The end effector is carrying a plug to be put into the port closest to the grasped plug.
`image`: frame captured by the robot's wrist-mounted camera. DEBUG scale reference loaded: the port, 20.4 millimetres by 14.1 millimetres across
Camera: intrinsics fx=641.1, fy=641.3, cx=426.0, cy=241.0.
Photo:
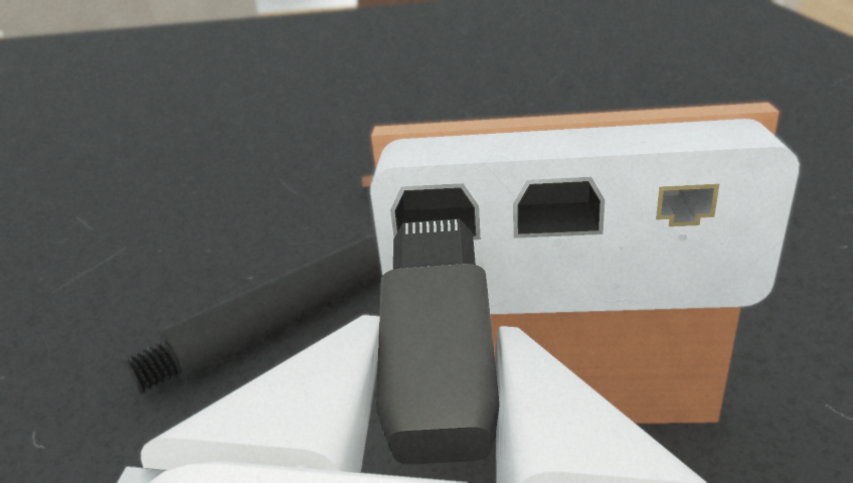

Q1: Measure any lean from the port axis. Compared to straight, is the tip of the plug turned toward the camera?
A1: Yes

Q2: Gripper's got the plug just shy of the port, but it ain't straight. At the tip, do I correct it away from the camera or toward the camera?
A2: Away

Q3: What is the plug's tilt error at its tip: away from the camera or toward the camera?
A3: The tip is off by 17° toward the camera.

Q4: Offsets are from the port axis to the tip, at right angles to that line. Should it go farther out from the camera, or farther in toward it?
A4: Farther in toward the camera, 4 mm.

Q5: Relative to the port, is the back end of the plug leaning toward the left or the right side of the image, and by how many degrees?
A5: Toward the right side, 6 degrees

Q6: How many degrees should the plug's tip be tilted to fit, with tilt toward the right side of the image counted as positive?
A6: 6°

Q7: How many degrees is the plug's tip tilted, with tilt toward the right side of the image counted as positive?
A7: -6°
